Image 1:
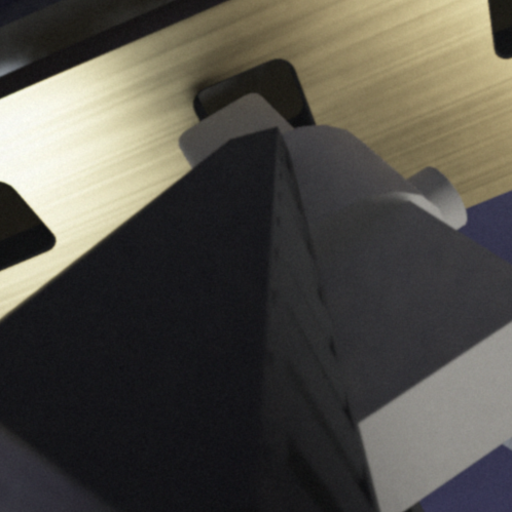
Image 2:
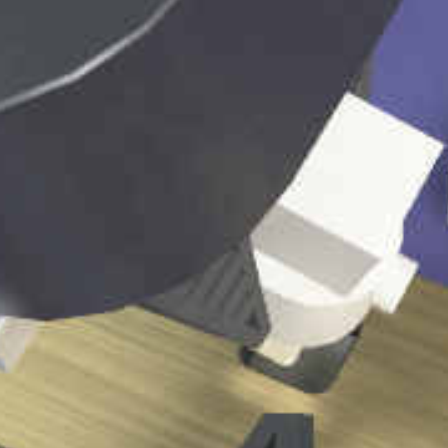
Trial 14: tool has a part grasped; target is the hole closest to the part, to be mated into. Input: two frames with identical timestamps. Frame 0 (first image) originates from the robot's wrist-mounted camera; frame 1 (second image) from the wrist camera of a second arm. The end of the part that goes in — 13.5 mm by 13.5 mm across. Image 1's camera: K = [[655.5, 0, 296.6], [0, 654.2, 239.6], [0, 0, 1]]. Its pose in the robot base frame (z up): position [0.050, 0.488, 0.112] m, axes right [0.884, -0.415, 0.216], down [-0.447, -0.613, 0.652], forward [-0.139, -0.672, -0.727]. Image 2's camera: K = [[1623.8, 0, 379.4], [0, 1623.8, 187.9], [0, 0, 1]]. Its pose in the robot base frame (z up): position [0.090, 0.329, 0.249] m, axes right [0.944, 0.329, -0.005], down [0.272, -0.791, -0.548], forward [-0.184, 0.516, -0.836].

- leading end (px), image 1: [233, 147]
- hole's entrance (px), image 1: [257, 118]
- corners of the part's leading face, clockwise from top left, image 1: [175, 136], [255, 89], [284, 157], [212, 200]
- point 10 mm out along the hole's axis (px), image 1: [269, 155]
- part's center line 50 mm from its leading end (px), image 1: [436, 397]
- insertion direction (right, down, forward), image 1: [-0.22, -0.65, 0.73]
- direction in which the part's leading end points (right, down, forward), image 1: [-0.44, -0.55, 0.71]
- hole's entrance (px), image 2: [300, 338]
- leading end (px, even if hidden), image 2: [271, 313]
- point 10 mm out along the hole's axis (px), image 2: [297, 307]
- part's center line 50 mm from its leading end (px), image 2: [329, 168]
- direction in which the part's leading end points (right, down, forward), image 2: [-0.20, 0.43, 0.88]
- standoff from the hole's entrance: 4.5 mm
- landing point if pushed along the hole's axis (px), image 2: [273, 327]
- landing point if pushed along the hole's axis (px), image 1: [228, 130]
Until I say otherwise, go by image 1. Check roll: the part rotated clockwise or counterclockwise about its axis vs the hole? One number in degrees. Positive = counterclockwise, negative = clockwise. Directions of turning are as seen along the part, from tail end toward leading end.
0
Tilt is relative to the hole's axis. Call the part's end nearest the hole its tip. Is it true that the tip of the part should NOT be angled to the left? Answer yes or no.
yes
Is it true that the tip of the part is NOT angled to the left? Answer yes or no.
no
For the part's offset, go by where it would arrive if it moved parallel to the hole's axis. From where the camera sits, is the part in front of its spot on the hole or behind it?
behind
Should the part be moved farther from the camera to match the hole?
No
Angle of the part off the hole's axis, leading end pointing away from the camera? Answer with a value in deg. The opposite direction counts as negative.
1
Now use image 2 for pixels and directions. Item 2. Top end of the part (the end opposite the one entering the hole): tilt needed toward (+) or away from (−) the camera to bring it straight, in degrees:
-9°
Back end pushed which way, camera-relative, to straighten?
Away from the camera.
